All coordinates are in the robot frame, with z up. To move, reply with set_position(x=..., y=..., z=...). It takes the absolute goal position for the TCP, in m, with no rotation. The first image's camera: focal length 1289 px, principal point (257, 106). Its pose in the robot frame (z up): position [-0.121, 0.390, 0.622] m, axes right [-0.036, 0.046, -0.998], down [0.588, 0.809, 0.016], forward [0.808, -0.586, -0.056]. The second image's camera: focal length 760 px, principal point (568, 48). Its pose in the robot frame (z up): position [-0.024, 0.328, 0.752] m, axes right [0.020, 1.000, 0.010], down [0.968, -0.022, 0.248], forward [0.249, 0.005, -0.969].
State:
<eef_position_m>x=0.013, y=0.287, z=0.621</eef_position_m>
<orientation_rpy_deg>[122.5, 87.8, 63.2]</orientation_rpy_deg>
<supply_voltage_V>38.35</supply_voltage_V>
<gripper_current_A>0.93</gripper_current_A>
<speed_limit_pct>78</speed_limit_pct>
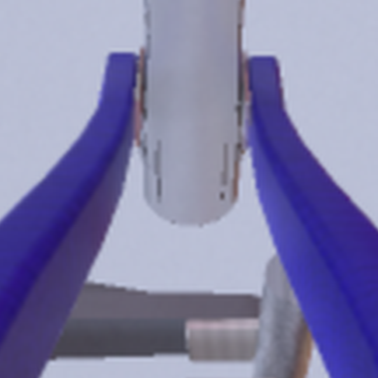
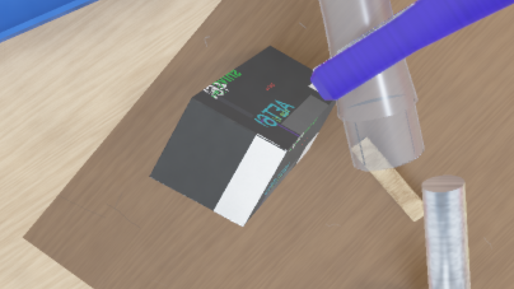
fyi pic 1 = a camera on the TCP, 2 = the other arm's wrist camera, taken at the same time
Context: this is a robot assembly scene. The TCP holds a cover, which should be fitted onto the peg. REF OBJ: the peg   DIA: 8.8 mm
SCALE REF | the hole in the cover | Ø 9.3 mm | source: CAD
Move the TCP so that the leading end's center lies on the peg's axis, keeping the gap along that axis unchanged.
set_position(x=0.013, y=0.294, z=0.606)
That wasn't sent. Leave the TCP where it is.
set_position(x=0.013, y=0.287, z=0.621)
